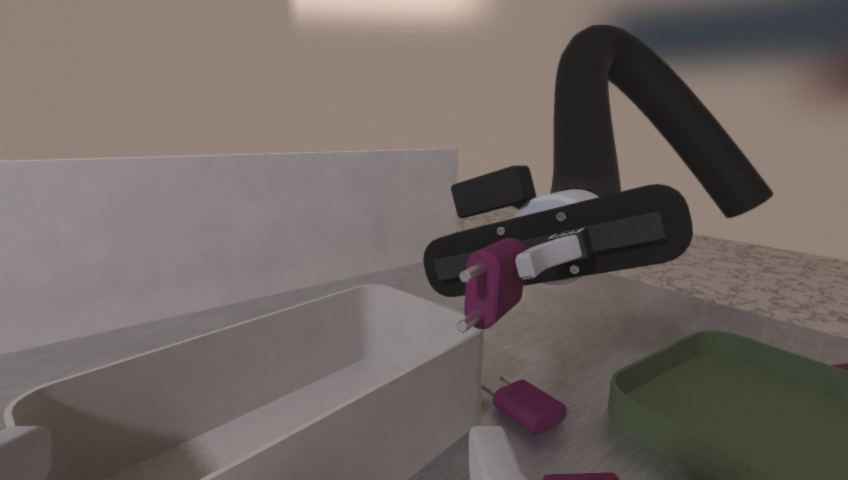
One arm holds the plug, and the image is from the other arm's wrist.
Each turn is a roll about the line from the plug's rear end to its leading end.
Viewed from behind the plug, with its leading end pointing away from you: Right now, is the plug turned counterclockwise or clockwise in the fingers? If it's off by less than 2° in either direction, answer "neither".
counterclockwise

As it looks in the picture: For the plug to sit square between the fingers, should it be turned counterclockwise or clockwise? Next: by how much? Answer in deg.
counterclockwise, 19°

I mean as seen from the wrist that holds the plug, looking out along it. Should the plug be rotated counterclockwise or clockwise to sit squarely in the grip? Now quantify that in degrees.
clockwise, 19°
